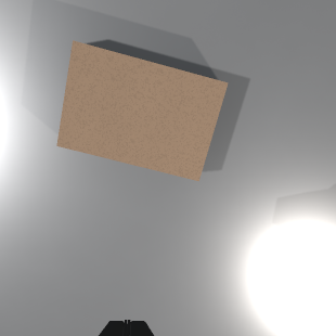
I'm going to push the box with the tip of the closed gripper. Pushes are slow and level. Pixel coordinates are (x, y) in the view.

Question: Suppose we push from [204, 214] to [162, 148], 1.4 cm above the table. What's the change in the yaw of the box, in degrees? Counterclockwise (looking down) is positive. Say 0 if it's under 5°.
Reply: 13
